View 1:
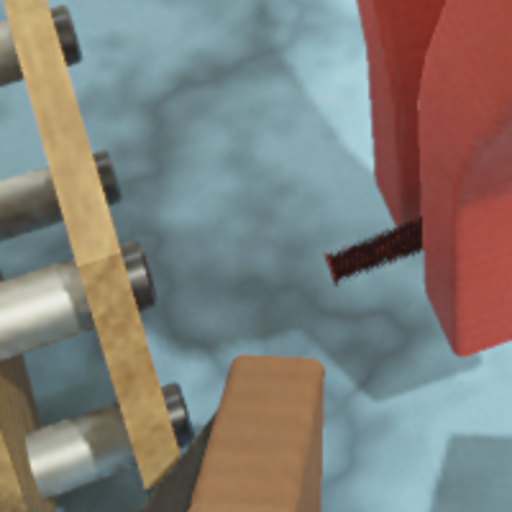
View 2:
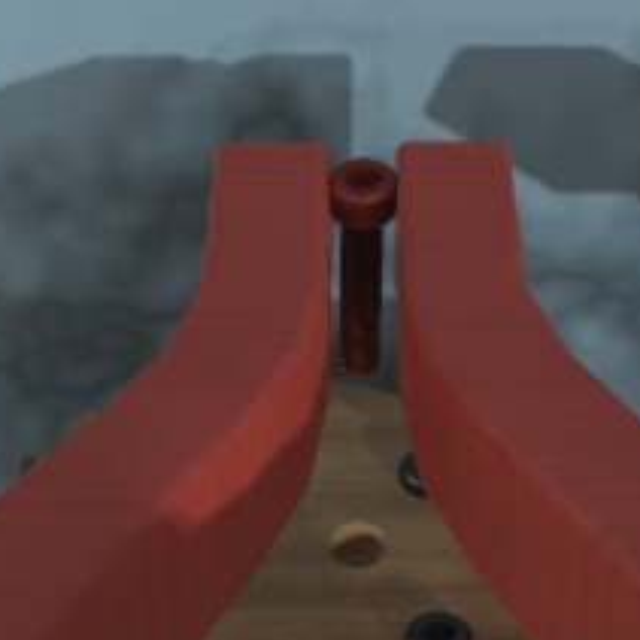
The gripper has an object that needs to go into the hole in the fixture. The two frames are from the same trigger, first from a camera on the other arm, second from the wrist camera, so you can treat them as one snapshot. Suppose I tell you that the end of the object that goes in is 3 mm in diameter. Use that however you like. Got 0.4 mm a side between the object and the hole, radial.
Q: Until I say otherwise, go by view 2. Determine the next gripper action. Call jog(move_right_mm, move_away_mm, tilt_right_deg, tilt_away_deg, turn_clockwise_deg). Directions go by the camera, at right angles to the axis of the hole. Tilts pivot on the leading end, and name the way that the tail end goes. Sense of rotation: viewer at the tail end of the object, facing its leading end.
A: jog(-0.3, -3.3, -1, 5, 0)
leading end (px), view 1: (329,269)
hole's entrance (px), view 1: (135,305)
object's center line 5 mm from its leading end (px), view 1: (388,247)
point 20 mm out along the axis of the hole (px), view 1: (384,221)
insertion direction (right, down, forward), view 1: [-0.92, 0.27, -0.28]
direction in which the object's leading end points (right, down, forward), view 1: [-0.93, 0.32, -0.20]
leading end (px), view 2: (359,362)
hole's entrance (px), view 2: (358,544)
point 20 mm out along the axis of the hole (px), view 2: (354,336)
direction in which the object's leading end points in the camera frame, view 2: [-0.01, 0.74, 0.67]
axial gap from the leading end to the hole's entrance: 15.0 mm
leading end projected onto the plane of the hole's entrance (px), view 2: (362,514)
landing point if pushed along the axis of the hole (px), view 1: (144,333)

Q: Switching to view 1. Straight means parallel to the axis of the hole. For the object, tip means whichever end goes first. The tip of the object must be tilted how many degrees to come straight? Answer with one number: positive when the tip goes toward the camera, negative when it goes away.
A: +5°

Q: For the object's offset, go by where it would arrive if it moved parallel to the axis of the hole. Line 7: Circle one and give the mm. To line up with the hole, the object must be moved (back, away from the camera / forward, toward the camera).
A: Forward, toward the camera, 2.5 mm

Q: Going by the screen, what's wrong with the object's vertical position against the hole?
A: It's low

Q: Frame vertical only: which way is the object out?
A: Toward the bottom
